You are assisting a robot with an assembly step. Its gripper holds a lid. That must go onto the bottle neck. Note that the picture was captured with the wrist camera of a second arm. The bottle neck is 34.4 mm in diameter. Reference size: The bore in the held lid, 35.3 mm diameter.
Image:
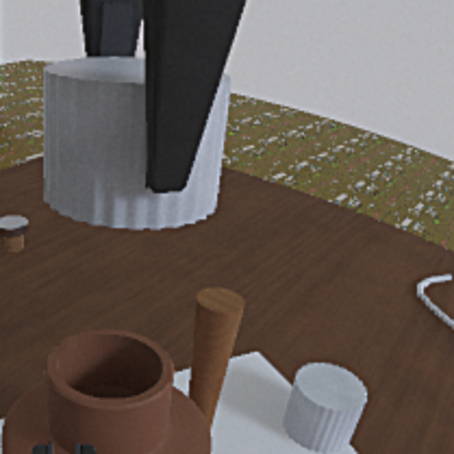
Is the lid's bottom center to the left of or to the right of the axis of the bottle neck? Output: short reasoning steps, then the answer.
Bottom at [130, 195], bottle neck at [110, 364]
Gap along the axis ≈ 43.3 mm
Pushed straight on, it lands at [121, 341]
Its miss has a component of 10.0 px to the right
Scale that way ≈ 3.69 px/mm
Offset = 10.0 / 3.69 = 2.7 mm
=> right

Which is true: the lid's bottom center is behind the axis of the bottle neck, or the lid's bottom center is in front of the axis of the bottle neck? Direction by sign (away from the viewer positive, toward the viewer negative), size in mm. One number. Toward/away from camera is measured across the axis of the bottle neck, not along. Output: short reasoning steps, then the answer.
Bottom at [130, 195], bottle neck at [110, 364]
Gap along the axis ≈ 43.3 mm
Pushed straight on, it lands at [121, 341]
Its miss has a component of 23.2 px away from the viewer
Scale that way ≈ 2.17 px/mm
Offset = 23.2 / 2.17 = 10.7 mm
=> 10.7

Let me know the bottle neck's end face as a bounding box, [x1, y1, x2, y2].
[47, 329, 172, 405]

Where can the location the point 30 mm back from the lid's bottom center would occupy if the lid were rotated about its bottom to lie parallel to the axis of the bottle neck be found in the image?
[138, 73]

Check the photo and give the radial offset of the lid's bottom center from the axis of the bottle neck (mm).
11.0 mm

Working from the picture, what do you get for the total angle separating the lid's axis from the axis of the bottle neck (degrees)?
1 degree
